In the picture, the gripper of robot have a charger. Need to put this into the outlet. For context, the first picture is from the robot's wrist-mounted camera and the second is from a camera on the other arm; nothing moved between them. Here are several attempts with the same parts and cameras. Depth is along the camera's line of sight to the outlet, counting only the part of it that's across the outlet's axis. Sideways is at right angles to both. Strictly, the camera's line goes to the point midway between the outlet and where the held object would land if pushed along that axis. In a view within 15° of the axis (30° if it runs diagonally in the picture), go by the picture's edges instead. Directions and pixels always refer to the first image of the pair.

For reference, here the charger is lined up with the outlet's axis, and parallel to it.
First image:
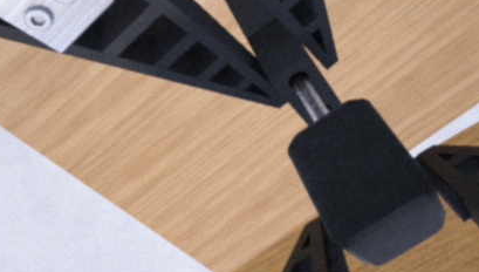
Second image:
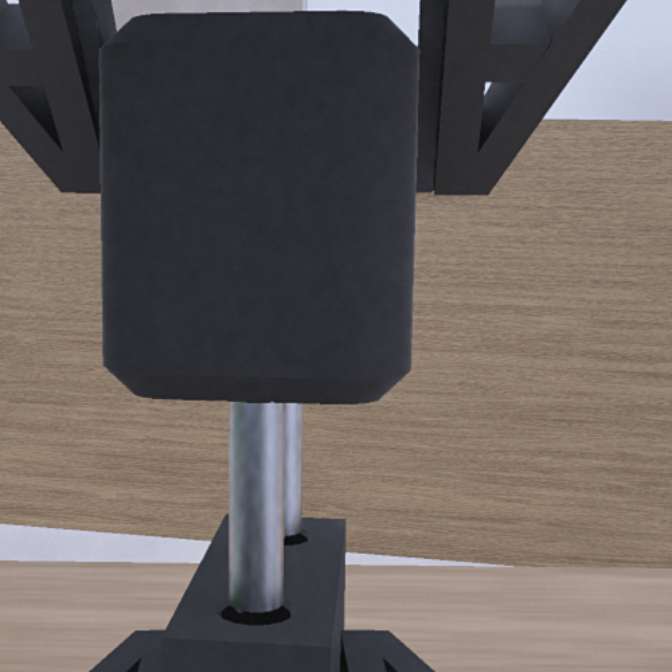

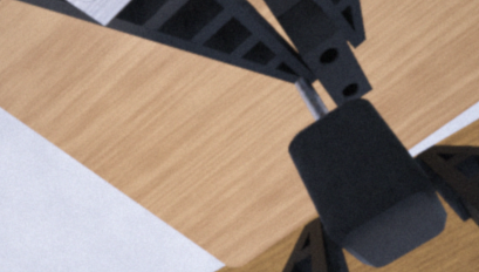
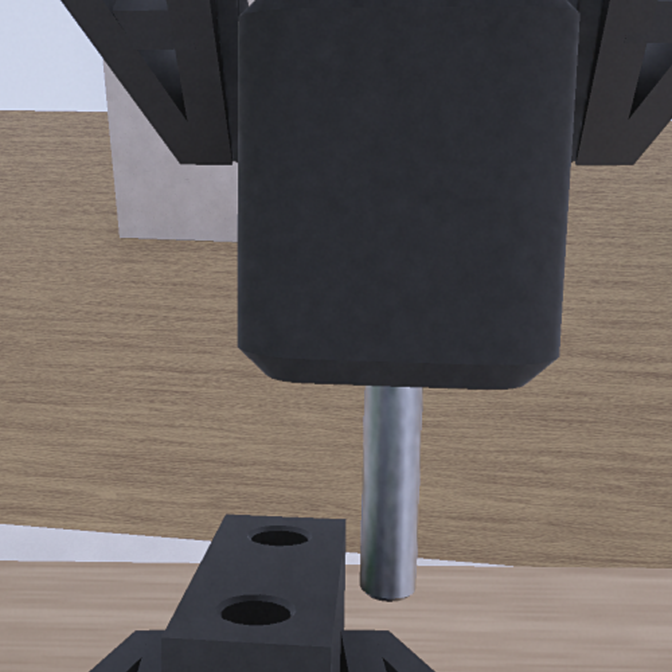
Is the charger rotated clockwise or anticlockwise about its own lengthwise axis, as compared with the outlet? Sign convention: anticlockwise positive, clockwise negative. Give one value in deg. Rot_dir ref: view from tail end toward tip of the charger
-1
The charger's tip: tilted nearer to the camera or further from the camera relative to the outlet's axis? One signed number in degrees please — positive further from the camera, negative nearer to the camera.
3
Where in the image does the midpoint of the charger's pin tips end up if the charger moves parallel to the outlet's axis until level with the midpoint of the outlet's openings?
[311, 94]
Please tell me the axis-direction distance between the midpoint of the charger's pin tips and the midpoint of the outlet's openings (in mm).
2.5 mm

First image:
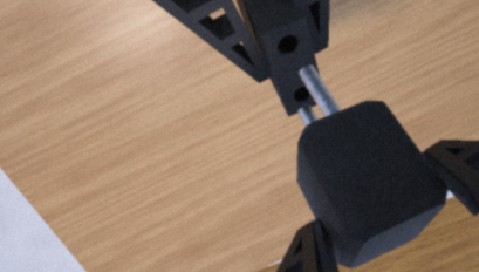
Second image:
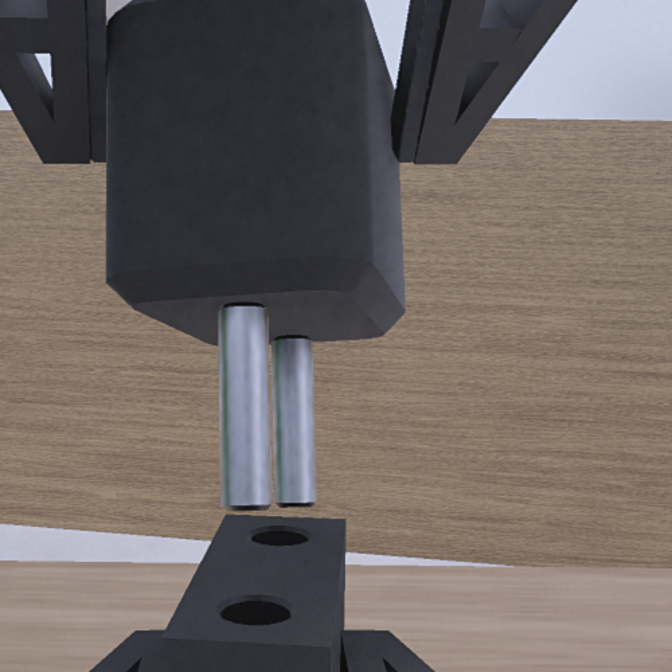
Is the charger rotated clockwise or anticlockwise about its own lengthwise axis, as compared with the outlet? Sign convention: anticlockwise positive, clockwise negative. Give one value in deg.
-8
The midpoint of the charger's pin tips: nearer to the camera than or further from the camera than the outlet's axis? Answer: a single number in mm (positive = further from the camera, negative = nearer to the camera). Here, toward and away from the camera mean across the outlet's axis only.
3.9
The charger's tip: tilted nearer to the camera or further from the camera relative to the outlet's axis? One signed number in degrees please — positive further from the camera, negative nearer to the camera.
-16
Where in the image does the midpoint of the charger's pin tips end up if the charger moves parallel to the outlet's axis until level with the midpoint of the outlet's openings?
[299, 81]
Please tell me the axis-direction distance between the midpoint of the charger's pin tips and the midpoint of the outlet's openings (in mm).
4.3 mm
